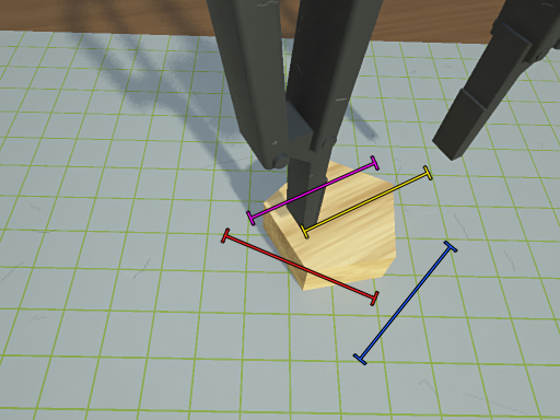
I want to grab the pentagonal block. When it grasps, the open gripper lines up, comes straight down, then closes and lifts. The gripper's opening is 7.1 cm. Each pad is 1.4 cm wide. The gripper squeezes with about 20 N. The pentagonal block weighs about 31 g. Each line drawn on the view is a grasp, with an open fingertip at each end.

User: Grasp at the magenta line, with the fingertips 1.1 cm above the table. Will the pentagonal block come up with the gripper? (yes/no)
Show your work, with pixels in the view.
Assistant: Open fingertips: (250, 218) and (374, 162)
Way in: clear.
The fingers overlap it by 1.0 cm from their tips.
Width at the pads: 4.6 cm
Once gripped, the pads press on it about 20° from head-on.
Weight: about 31 g
Center of mass: (331, 223), 2.0 cm horizontally from the middle of where it's gripped
The pads can hold that.
Answer: yes
